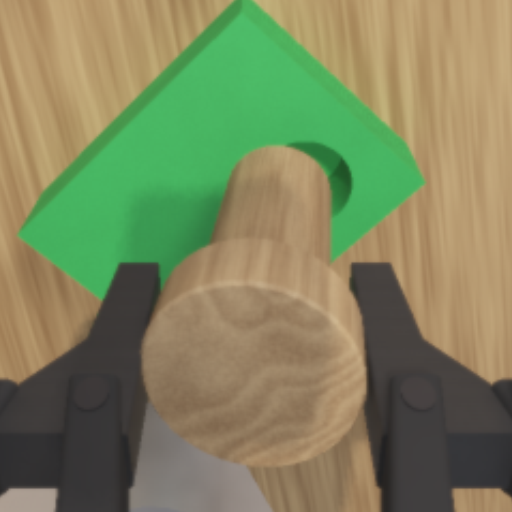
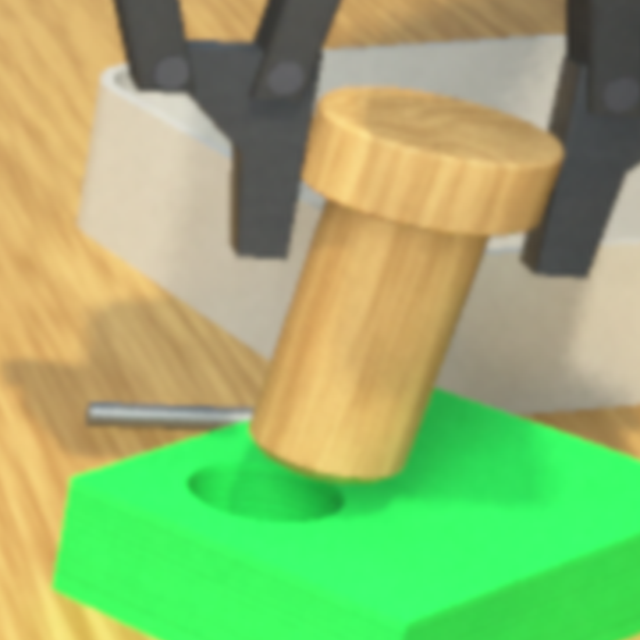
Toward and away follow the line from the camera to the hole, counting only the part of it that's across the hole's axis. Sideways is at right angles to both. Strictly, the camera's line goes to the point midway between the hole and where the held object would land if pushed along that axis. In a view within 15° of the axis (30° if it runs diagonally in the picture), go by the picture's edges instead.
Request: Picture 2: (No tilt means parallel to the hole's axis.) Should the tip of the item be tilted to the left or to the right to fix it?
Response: The tip should be tilted to the right.
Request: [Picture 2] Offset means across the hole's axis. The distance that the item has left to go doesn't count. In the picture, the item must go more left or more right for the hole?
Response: More left
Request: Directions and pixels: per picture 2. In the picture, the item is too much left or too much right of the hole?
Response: Too much right
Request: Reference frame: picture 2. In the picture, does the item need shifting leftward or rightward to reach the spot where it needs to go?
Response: It needs shifting leftward.
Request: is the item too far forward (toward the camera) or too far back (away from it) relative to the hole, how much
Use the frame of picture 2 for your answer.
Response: too far forward, 3.2 mm
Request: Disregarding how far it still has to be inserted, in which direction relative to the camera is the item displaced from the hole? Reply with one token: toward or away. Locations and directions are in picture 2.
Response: toward
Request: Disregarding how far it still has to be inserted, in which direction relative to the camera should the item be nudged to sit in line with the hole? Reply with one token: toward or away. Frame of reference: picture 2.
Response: away
